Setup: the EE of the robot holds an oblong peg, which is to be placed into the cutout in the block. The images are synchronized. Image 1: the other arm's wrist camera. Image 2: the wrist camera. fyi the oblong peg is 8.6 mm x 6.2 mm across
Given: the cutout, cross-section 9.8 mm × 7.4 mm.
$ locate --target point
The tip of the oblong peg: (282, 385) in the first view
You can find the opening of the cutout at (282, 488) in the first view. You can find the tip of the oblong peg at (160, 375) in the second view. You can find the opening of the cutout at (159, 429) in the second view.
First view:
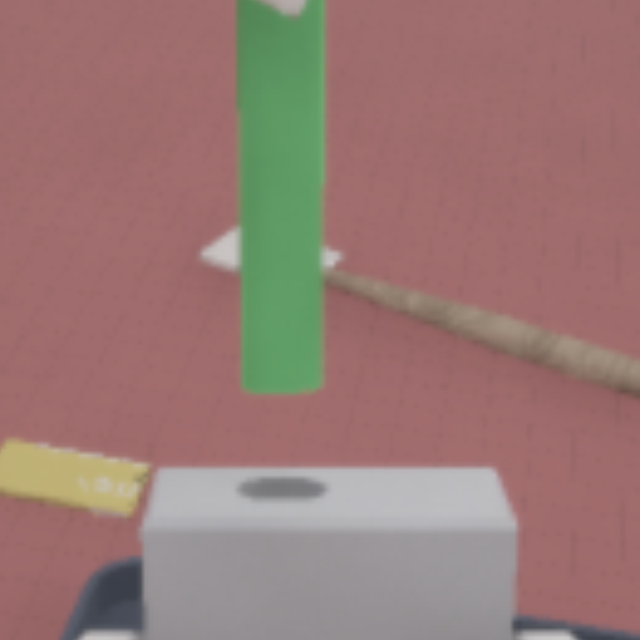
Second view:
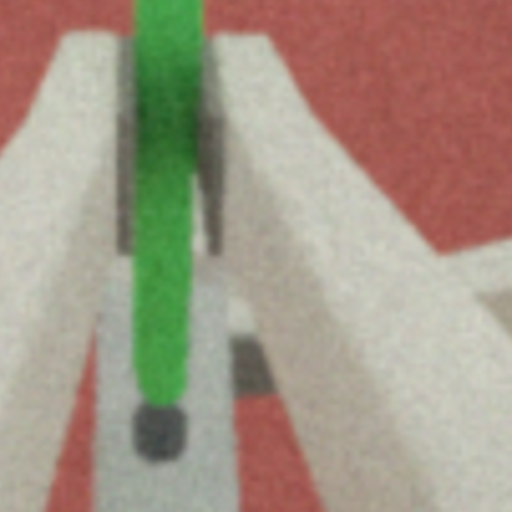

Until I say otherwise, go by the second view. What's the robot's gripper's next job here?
Roll the oblong peg 15° clockwise, as seen from its rear end. Then slide it straight in.

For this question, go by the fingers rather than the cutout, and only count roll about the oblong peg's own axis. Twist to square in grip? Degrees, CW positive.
+15°
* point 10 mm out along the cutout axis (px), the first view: (281, 399)
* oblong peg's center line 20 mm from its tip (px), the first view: (281, 193)
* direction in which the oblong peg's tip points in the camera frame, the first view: [0.00, 0.93, 0.36]
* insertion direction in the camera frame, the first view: [0.00, 0.93, 0.36]
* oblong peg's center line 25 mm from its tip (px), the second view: (162, 241)
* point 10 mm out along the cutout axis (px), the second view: (160, 382)
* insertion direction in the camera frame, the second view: [0.00, 0.77, 0.64]
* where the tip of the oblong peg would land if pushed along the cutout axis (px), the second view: (158, 429)
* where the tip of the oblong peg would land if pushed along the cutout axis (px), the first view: (282, 488)
